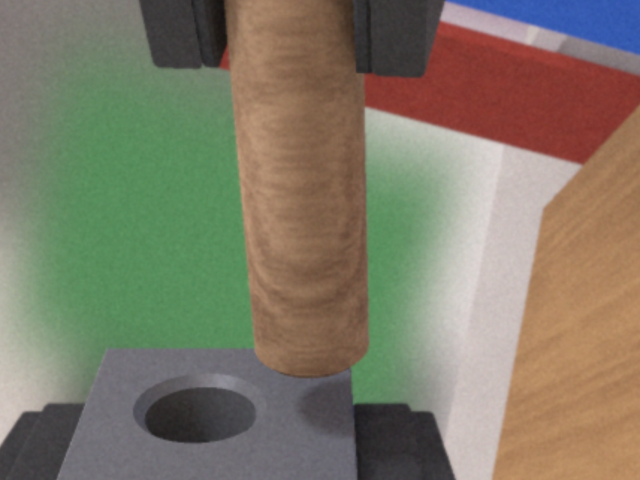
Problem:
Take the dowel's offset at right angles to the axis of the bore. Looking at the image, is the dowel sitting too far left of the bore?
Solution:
No
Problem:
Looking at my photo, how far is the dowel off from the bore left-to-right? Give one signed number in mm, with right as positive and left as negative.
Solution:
+12.9 mm
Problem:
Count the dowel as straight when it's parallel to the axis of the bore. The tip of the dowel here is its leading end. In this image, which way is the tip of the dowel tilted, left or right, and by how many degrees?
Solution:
Right, 3 degrees
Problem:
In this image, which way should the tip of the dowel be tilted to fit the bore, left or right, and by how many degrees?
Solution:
Left, 3 degrees
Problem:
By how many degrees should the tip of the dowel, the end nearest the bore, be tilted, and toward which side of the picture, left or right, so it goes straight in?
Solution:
3° to the left
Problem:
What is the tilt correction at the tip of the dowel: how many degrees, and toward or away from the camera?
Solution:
2° toward the camera
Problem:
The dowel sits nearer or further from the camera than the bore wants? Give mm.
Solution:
Nearer, 2.7 mm.
